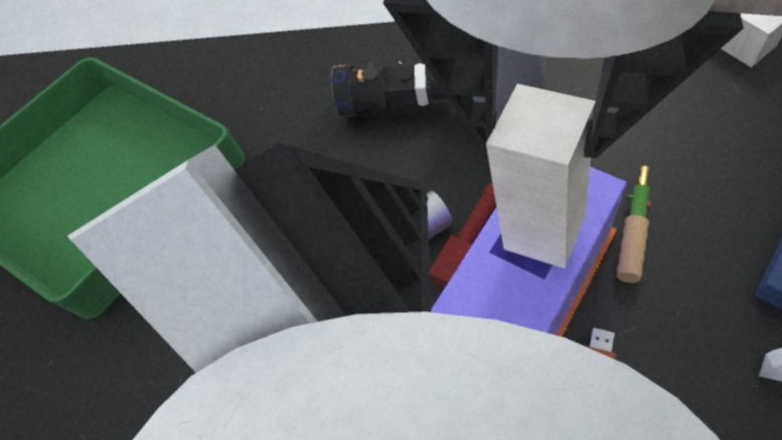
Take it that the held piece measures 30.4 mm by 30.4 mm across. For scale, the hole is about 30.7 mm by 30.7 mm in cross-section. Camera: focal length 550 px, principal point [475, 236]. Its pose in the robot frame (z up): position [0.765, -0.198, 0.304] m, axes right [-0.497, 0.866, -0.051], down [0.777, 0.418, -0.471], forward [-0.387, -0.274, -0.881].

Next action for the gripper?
Tilt the held piece's tail end 5 degrees right, pivoting on its tip. Turn it 6 degrees clockwise, as seen from its tail end. Move the held piece 6.5 mm left. Then guide it straight in.
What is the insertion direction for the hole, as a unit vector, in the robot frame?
[0.00, 0.00, -1.00]
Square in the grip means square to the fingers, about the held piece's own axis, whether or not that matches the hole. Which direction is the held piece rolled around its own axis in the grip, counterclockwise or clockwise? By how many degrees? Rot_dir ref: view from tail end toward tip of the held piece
17 degrees clockwise
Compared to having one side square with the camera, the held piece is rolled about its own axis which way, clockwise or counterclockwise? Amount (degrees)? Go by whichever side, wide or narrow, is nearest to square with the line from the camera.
22 degrees clockwise
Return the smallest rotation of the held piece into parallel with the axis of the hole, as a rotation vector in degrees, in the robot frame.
[-5, 0, 0]
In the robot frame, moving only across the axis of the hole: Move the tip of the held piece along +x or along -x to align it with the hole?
+x
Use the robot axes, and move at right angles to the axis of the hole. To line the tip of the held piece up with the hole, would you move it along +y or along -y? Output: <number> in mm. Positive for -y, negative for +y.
6.0
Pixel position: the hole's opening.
[530, 241]
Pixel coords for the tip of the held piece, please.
[545, 232]
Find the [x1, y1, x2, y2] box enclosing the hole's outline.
[488, 205, 571, 279]
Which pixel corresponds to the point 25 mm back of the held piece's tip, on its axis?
[544, 203]
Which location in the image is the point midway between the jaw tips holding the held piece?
[539, 149]
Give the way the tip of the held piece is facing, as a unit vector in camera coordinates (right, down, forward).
[0.13, 0.50, 0.86]
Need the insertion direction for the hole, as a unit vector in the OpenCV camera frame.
[0.05, 0.47, 0.88]
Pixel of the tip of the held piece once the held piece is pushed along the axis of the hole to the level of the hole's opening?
[543, 242]
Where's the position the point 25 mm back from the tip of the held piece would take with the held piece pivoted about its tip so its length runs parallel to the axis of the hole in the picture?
[548, 205]
